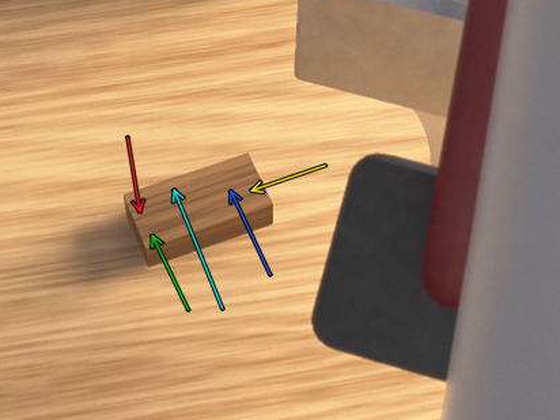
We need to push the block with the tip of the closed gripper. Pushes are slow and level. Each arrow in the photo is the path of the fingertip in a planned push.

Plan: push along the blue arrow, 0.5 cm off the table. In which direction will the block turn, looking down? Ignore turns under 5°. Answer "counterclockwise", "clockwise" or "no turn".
counterclockwise
